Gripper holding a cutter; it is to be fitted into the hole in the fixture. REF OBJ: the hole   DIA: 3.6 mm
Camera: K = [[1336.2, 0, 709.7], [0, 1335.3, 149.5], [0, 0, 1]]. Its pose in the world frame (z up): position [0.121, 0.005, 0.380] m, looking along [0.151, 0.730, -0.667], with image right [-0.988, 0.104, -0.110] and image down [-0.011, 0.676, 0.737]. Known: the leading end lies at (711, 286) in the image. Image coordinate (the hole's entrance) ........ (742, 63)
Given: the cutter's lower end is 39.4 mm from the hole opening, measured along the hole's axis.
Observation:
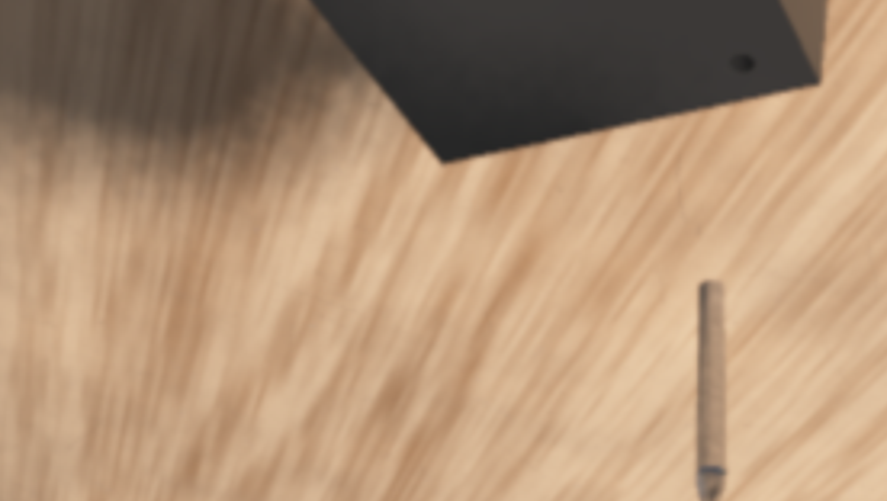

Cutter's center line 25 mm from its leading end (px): (711, 460)
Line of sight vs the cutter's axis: 47 degrees
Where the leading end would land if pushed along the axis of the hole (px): (742, 57)

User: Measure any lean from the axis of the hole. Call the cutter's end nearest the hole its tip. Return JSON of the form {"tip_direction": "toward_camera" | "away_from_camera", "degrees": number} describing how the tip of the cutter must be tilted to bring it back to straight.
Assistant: {"tip_direction": "toward_camera", "degrees": 8}

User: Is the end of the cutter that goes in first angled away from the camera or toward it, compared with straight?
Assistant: away

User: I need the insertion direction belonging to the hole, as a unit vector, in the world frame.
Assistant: [0.00, 0.00, -1.00]

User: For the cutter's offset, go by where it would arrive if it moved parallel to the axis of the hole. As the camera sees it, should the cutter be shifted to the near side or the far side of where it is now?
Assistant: the far side

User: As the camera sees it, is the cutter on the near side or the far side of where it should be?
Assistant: the near side

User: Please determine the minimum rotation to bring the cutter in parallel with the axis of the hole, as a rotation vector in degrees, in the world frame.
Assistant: [-6, 7, 0]

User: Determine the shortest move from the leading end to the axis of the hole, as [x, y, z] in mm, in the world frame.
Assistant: [0.1, 1.1, 0.0]

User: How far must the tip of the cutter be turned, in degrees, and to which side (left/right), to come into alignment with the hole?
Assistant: 6 degrees, right
